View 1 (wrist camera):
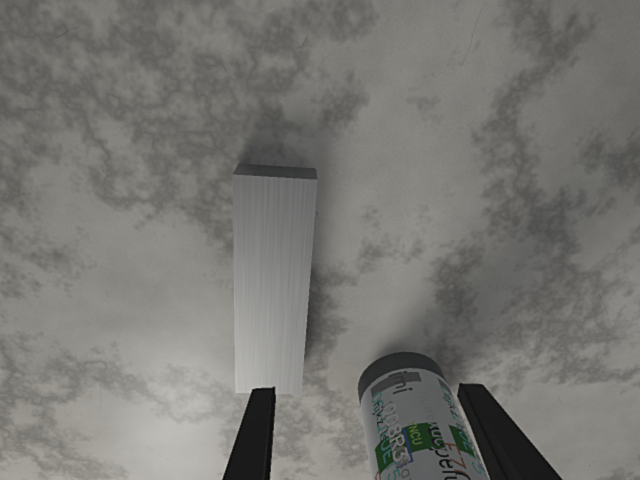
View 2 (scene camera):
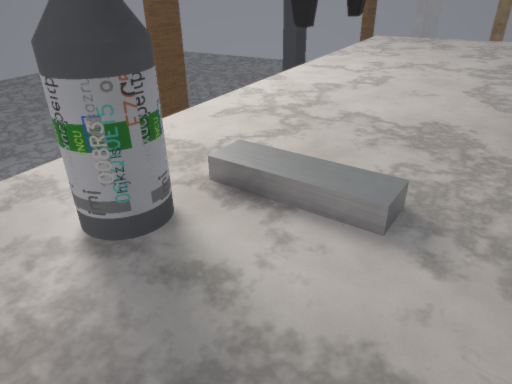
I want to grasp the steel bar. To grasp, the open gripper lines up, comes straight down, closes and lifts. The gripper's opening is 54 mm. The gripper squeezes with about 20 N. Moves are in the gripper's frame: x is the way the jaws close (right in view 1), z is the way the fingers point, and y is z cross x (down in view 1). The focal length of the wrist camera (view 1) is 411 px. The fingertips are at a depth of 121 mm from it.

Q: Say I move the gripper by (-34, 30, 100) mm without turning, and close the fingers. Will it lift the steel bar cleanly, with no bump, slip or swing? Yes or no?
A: Yes

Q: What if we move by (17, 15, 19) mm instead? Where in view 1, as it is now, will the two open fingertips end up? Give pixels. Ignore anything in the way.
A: (329, 382) and (481, 379)

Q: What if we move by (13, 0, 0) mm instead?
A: (321, 391) and (502, 388)
